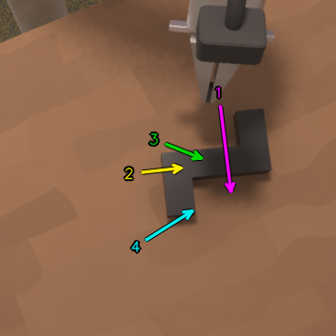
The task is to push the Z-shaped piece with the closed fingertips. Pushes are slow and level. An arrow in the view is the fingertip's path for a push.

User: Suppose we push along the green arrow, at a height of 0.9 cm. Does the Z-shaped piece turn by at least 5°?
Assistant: Yes
